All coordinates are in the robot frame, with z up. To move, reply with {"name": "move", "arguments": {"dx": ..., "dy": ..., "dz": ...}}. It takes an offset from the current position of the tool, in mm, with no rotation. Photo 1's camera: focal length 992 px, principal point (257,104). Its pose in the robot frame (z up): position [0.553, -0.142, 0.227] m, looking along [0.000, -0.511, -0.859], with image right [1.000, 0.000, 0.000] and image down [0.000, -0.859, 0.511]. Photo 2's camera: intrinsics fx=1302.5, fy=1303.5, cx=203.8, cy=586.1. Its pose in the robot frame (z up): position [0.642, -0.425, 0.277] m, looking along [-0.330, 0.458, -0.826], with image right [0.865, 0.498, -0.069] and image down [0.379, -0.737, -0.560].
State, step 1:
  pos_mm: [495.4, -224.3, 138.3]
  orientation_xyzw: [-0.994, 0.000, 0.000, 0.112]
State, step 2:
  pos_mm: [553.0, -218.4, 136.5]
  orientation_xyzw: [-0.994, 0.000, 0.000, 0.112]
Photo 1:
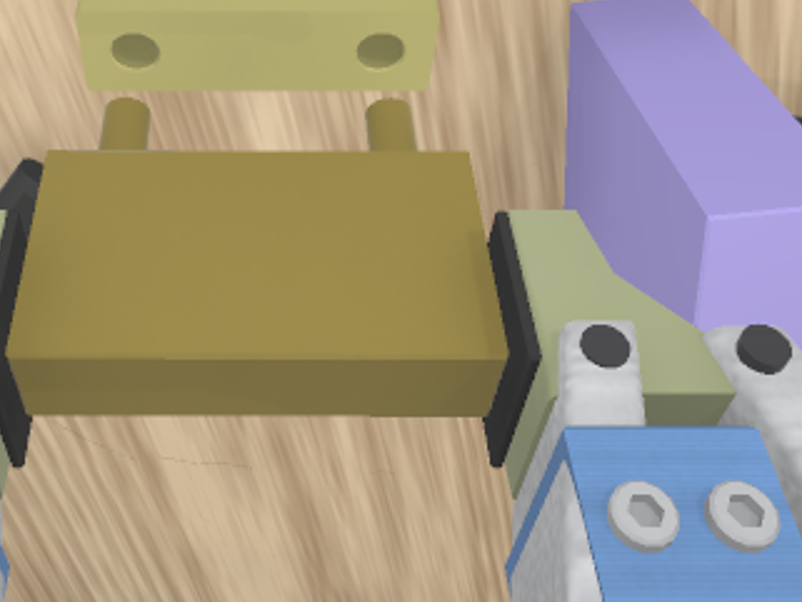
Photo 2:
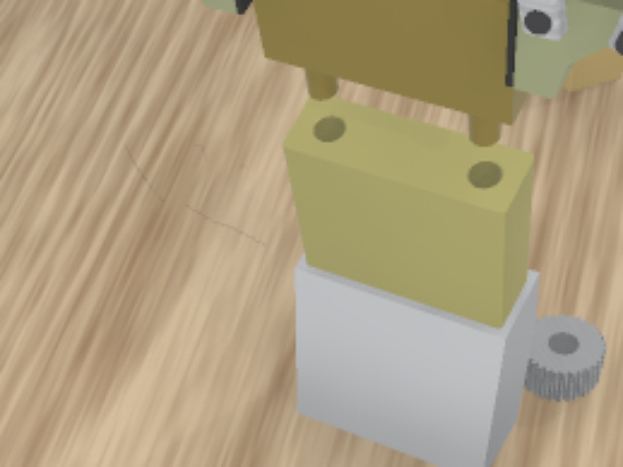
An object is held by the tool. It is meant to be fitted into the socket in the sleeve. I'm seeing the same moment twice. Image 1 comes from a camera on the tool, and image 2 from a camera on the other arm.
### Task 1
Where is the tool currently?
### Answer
[553.0, -218.4, 136.5]

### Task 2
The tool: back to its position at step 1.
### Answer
{"name": "move", "arguments": {"dx": -57.6, "dy": -5.9, "dz": 1.8}}
